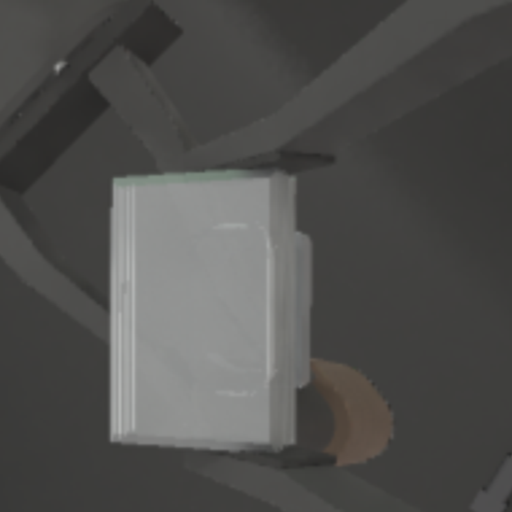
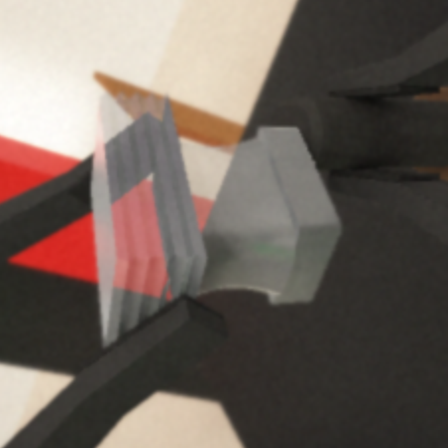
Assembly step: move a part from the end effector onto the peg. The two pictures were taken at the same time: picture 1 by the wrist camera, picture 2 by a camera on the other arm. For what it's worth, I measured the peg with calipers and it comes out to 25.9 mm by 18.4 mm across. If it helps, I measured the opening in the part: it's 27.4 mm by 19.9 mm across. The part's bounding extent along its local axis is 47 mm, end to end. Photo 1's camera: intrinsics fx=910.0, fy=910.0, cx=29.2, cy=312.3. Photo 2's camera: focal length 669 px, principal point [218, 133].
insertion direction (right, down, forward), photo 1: [0.52, 0.10, 0.85]
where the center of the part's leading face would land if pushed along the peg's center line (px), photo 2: [319, 211]
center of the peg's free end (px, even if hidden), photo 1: [235, 410]
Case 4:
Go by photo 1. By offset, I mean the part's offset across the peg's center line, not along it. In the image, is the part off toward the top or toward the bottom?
Top
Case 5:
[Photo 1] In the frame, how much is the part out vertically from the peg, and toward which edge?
23 mm, toward the top edge
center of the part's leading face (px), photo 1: [252, 309]
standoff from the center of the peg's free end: 4 mm
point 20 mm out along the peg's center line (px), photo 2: [217, 133]
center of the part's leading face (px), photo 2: [303, 212]
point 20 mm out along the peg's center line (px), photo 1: [203, 410]
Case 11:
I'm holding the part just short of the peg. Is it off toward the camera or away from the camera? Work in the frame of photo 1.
It's off toward the camera.
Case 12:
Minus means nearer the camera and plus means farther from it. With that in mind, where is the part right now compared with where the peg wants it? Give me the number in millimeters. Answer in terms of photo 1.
-2 mm
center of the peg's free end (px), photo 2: [289, 133]
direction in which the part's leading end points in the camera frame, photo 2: [0.96, 0.01, 0.27]
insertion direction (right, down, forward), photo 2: [0.92, 0.00, 0.39]
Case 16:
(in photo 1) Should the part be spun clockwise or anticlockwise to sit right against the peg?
anticlockwise
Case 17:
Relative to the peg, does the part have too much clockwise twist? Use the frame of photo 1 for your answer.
Yes.
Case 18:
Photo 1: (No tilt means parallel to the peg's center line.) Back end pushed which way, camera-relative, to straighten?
Away from the camera.
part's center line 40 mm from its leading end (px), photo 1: [200, 310]
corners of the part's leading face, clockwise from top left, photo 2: [297, 124], [344, 228], [310, 304], [272, 199]
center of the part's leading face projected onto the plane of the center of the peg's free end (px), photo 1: [258, 311]
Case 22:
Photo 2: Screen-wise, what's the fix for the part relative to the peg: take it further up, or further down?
Take it further up on the screen.
